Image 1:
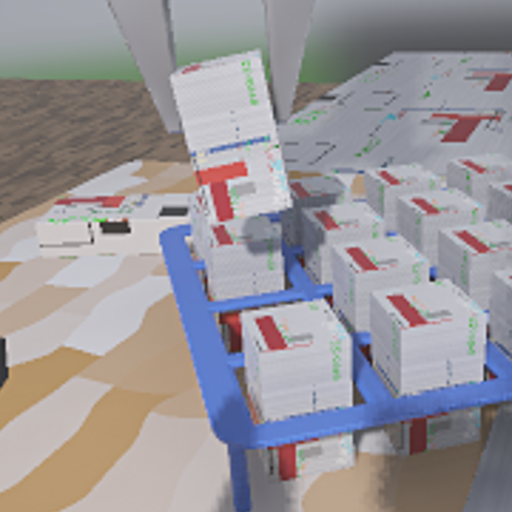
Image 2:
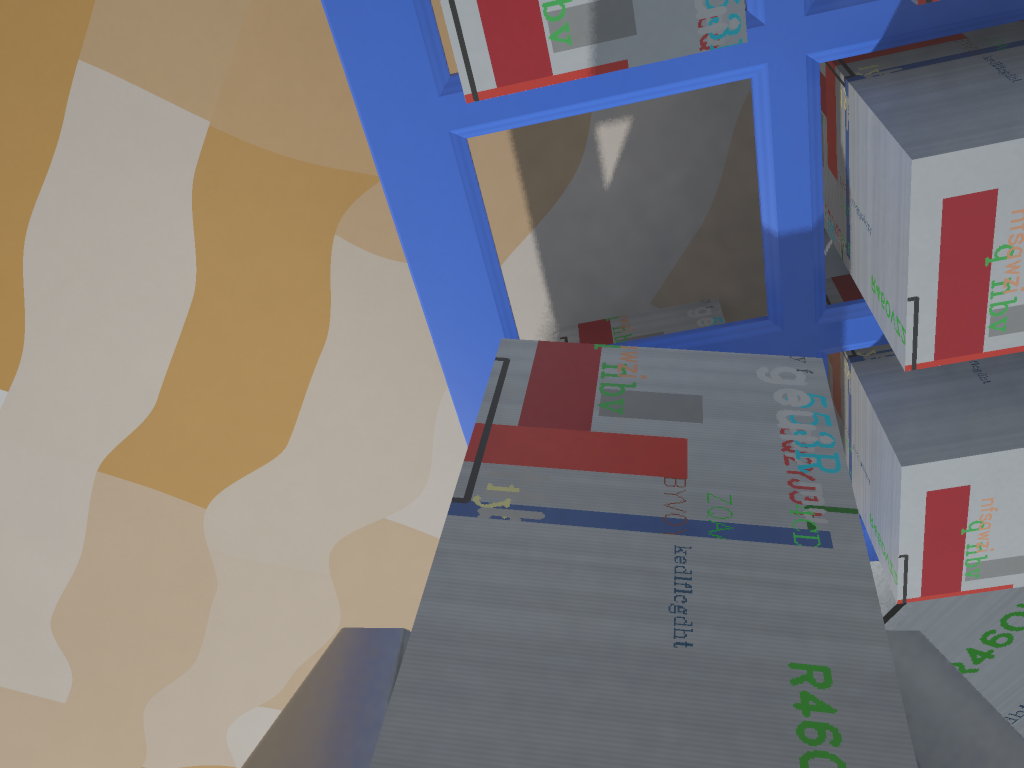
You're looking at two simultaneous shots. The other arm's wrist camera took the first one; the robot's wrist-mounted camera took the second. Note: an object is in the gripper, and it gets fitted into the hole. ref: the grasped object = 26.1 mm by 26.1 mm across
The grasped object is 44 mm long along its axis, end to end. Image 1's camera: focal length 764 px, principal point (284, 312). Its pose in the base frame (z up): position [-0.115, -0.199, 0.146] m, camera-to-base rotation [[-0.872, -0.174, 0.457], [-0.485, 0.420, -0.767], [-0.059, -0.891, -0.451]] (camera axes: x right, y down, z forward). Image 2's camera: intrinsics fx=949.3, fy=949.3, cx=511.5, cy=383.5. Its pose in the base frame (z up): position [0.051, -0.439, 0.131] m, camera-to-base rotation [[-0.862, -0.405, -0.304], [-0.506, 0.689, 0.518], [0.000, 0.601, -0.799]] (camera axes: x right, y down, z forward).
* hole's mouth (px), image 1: (266, 321)
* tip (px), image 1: (250, 204)
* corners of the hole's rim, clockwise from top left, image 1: (211, 308), (301, 294), (327, 335), (227, 352)
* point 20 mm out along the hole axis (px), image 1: (262, 268)
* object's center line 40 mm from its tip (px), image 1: (220, 76)
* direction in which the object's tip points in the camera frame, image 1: [0.21, 0.90, 0.39]
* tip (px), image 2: (648, 472)
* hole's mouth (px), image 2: (627, 238)
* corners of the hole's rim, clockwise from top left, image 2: (465, 141), (753, 80), (770, 323), (525, 367)
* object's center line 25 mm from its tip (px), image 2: (637, 701)
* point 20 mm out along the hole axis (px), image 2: (645, 326)
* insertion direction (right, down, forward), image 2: [0.00, -0.60, 0.80]
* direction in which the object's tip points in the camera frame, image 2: [0.15, -0.55, 0.82]
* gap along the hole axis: 42.6 mm
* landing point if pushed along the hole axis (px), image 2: (609, 243)
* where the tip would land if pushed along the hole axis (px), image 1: (260, 322)

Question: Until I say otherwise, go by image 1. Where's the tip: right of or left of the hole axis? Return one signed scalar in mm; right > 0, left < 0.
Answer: -2.3

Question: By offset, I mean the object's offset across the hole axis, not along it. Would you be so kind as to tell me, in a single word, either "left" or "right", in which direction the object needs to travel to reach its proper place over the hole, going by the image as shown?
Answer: right

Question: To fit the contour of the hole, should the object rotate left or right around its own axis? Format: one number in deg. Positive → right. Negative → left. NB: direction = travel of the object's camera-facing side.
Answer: 11

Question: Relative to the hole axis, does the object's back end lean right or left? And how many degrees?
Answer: left, 8°

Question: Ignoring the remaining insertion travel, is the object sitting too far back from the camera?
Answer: No.

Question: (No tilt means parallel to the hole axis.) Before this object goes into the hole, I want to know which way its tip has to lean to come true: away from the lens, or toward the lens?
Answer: Away from the lens

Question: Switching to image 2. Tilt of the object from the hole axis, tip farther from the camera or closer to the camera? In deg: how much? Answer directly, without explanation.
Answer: farther, 5°

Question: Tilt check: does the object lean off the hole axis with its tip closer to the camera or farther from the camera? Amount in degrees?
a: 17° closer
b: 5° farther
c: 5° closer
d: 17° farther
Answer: b
